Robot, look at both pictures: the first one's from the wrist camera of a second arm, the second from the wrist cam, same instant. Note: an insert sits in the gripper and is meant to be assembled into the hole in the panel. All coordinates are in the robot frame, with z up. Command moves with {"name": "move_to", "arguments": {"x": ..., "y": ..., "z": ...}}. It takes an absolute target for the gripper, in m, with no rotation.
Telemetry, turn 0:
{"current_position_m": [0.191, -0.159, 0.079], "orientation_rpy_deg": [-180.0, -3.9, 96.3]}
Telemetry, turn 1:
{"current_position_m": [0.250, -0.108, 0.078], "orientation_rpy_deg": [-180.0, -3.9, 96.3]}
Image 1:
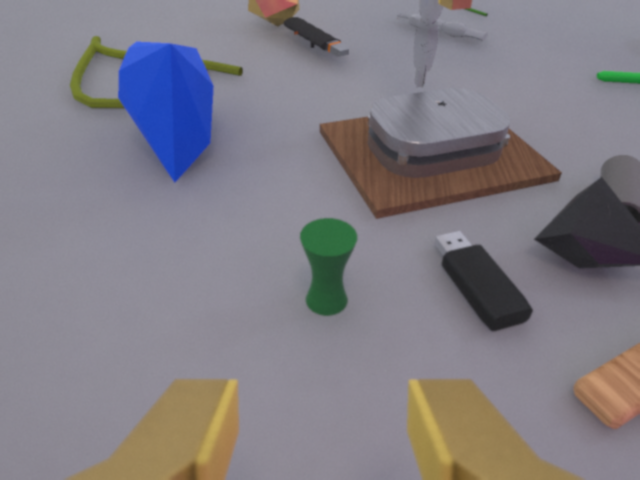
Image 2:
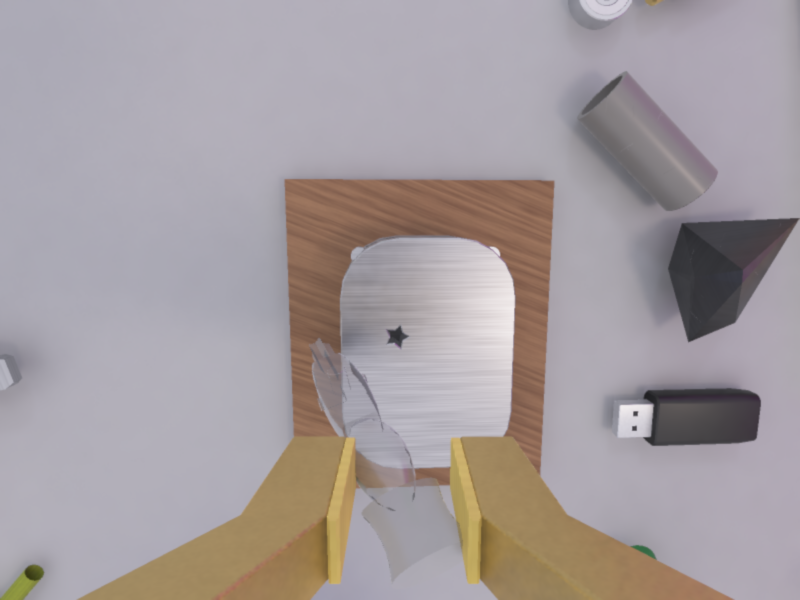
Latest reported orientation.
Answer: [-180.0, -3.9, 96.3]
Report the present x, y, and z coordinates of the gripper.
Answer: [0.250, -0.108, 0.078]
